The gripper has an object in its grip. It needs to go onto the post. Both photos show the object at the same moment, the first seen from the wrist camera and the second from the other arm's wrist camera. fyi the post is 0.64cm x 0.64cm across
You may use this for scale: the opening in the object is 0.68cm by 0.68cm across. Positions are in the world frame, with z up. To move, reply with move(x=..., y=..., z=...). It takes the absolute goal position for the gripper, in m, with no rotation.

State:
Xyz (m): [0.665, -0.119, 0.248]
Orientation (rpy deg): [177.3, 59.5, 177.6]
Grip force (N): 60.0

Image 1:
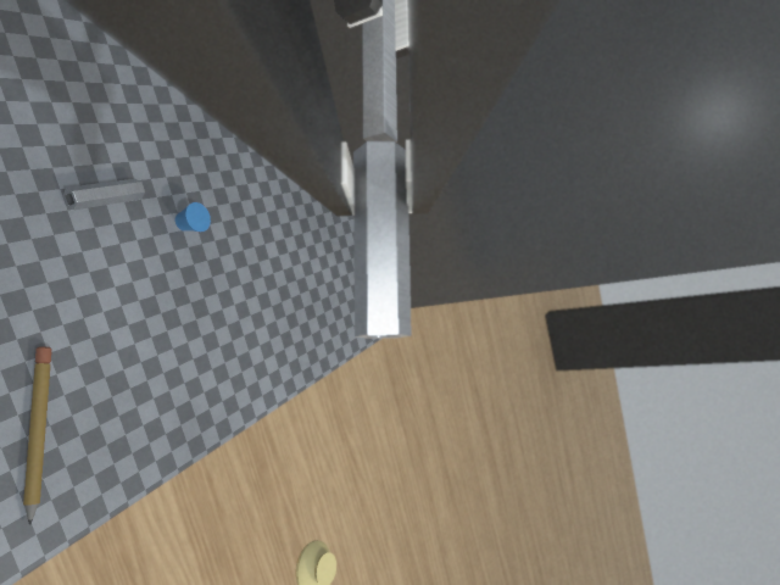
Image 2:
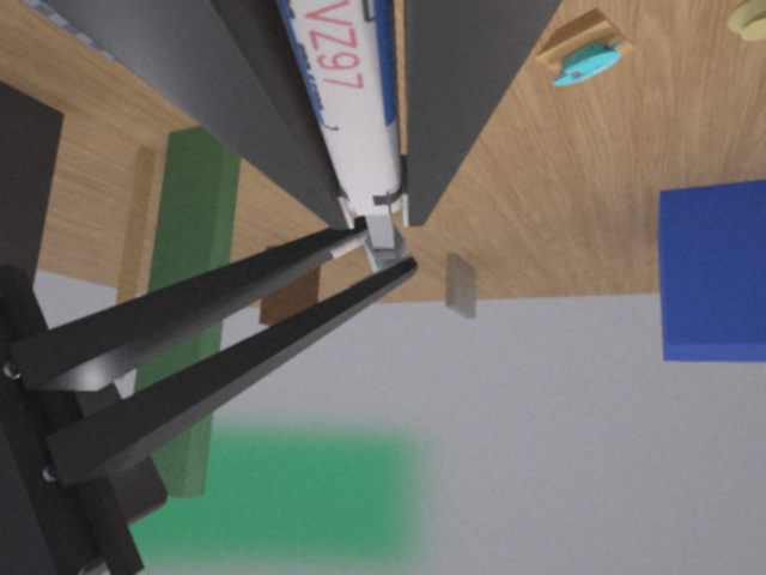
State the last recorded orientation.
[177.3, 59.5, 177.6]
